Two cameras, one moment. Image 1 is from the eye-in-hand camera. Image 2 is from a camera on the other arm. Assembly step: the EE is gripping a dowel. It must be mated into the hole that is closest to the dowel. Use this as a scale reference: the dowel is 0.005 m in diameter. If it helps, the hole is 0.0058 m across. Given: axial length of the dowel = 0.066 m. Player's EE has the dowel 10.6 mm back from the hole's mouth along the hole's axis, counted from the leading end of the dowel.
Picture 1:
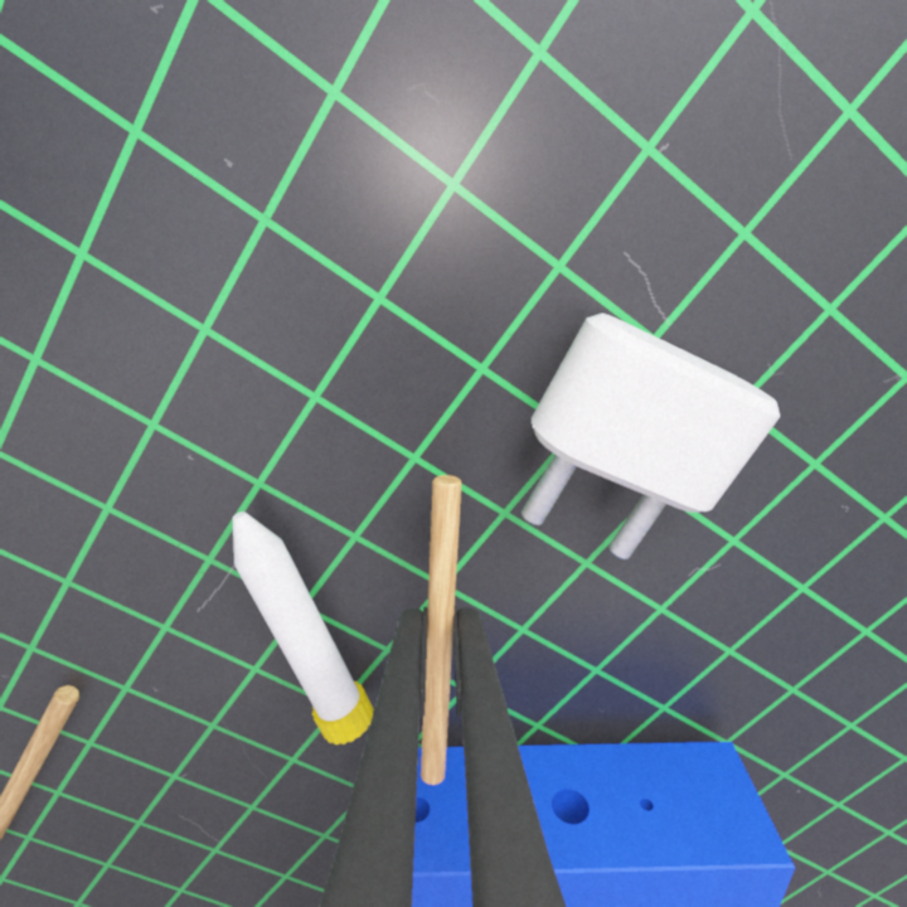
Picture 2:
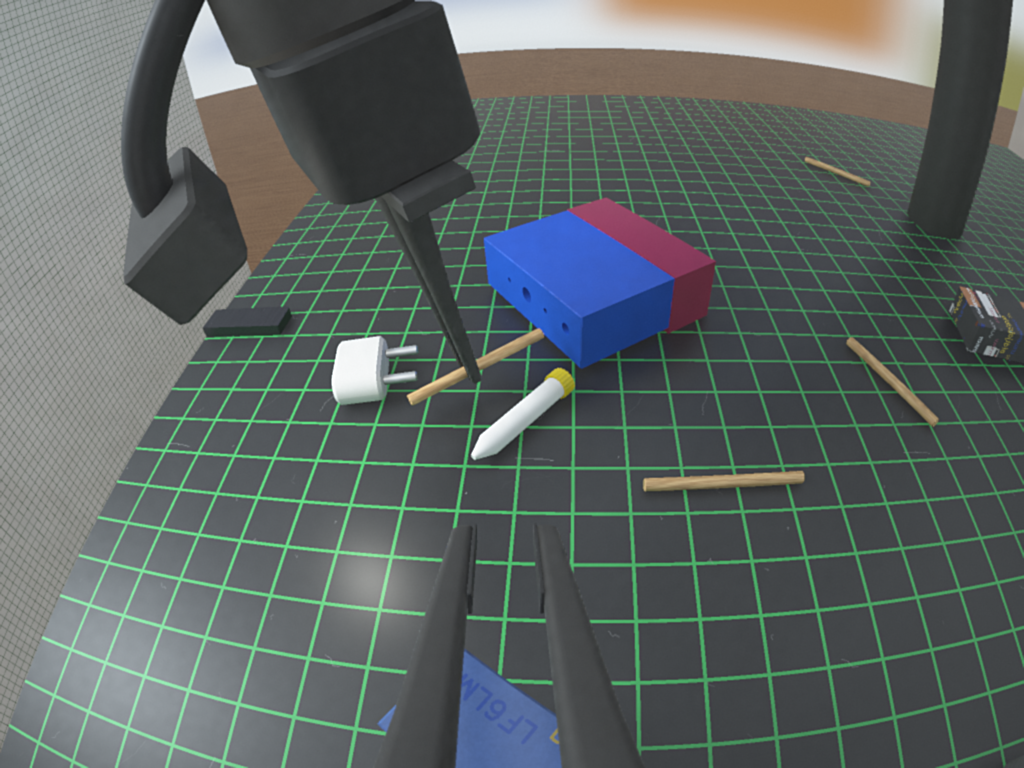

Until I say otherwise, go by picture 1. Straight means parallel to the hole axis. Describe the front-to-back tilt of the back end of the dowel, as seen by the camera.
Leaning away from the camera
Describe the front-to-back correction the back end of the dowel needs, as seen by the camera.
Leaning toward the camera
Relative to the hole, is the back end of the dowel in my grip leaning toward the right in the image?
Yes
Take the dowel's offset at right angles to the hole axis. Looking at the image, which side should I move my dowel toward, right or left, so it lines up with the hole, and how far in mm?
Left, 3.6 mm
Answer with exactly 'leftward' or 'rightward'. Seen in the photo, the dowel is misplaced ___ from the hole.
rightward
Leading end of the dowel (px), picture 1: [432, 776]
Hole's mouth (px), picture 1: [416, 809]
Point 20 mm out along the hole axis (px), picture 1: [414, 745]
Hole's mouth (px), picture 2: [565, 328]
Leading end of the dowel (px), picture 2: [541, 332]
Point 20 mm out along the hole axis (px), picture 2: [528, 344]
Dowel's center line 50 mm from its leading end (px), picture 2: [442, 383]
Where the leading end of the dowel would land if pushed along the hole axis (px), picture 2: [561, 324]
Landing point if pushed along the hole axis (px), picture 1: [433, 809]
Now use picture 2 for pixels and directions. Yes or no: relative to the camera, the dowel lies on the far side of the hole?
Yes
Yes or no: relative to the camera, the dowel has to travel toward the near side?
Yes
